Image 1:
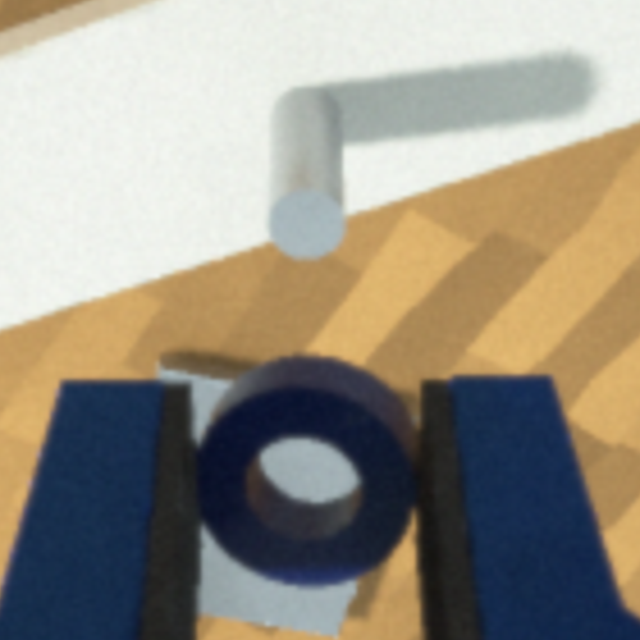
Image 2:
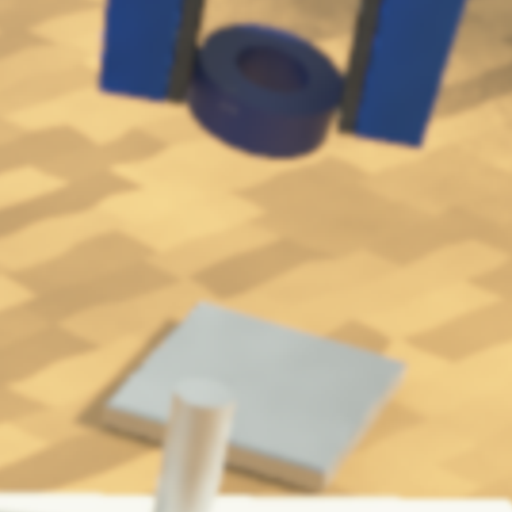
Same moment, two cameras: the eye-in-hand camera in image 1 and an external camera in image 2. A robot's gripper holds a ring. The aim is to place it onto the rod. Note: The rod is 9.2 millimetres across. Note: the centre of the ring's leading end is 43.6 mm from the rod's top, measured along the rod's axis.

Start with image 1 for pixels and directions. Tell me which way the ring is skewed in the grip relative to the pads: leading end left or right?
Right

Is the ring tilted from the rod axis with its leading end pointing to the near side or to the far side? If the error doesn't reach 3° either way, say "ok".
Far side

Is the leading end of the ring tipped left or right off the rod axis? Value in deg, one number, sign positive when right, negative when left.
8

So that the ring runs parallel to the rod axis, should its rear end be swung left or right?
Right

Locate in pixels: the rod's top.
[306, 225]

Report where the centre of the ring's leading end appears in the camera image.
[313, 453]

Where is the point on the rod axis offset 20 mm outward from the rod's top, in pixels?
[308, 320]

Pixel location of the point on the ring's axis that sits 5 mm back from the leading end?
[306, 477]

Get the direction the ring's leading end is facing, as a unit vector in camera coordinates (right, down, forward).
[0.13, -0.49, 0.86]

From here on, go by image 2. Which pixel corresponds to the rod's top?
[205, 392]

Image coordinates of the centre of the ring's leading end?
[256, 114]

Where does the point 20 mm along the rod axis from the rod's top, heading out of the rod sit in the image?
[229, 269]

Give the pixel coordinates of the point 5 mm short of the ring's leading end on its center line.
[267, 84]

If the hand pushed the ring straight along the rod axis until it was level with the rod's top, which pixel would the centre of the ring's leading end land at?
[202, 393]

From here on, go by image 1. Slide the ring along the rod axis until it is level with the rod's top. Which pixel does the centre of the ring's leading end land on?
[310, 221]
